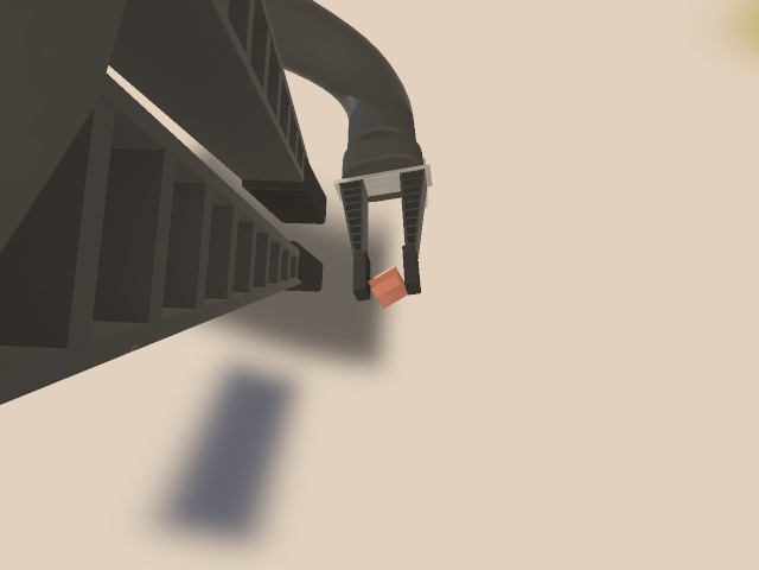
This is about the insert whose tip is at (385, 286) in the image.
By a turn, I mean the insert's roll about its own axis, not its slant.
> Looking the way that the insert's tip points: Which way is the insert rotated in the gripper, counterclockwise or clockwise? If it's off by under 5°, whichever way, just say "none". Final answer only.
clockwise
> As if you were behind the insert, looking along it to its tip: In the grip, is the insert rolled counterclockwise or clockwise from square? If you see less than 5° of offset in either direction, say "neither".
clockwise
